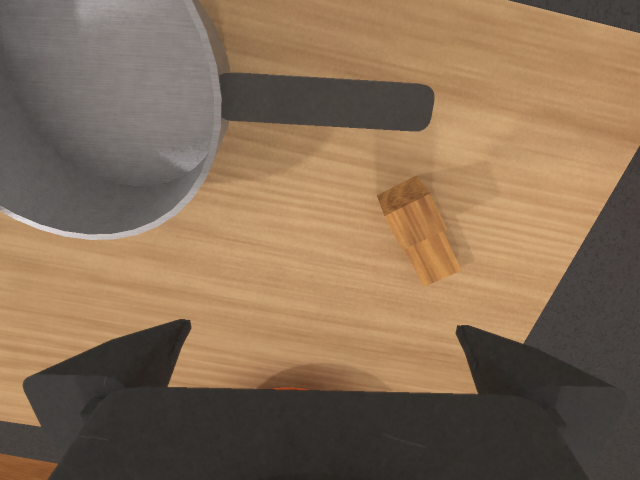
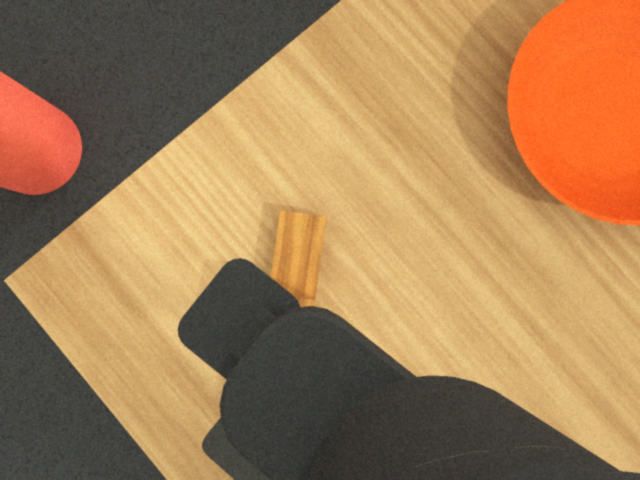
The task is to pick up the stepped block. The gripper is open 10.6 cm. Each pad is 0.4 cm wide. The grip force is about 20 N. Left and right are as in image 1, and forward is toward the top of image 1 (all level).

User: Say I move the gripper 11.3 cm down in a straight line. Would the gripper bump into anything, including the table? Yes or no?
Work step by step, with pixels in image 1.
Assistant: Path of the gripper's tip: [322, 326] to [324, 218]
Height above the table: 13.5 cm to 2.3 cm
After 9.6 cm, a finger hits the stepped block at [409, 226].
Answer: Yes
